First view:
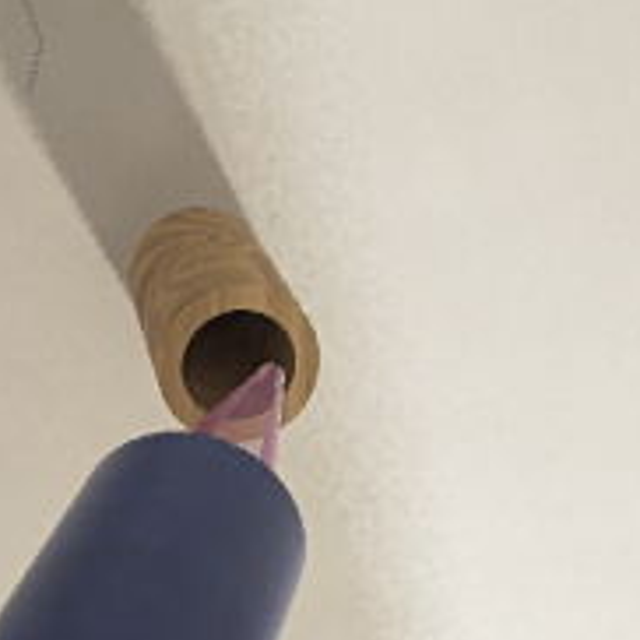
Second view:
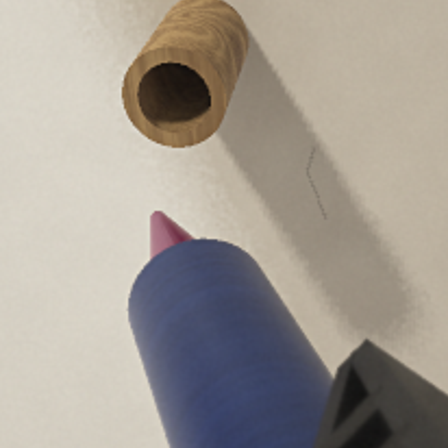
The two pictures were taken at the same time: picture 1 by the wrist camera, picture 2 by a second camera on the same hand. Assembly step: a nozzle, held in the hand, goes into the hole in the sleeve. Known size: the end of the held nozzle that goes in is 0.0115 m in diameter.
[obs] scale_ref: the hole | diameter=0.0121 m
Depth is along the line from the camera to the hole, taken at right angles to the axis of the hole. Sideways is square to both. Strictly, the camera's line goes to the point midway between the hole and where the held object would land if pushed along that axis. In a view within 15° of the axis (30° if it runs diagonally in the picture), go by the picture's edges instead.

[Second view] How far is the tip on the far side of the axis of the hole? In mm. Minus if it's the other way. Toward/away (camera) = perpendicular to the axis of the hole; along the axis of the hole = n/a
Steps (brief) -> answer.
The second view: tip at (158, 218), hole at (174, 98)
The first view: tip at (271, 375), hole at (238, 365)
Let g be the gap along the axis, d the offset away from the second view's camera, and s the offset to the right in the second view
s ≈ 5.5 mm
In the second view it looks 16.2 mm out along the axis: 0.36 g + 0.93 d - 0.04 s = 16.2
In the first view it looks 2.0 mm out along the axis: 0.34 g - 0.54 d - 0.77 s = 2.0
Solving: g = 28.7 mm, d = 6.5 mm
Answer: +6.5

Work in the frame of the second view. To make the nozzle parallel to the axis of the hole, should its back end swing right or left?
Left

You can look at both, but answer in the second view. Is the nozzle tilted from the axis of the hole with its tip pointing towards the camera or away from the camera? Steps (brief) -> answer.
Tip at (158, 218)
50 mm back along its center line: (235, 378)
If it were straight, that would be at (69, 425)
The difference has a component of 89.9 px towards the camera
At about 7.95 px/mm, that's 89.9 / 7.95 = 11.3 mm
Its back end leans asin(11.3 / 50) = 13° that way, so its tip points away from the camera
Answer: Away
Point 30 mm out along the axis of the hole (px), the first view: (287, 470)
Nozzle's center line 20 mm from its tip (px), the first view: (222, 472)
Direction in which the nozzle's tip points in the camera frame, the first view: [0.30, -0.50, 0.81]
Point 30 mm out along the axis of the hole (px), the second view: (138, 167)
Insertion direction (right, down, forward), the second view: [0.01, -0.50, 0.87]
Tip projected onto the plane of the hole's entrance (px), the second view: (188, 146)
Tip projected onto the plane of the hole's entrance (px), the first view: (226, 287)
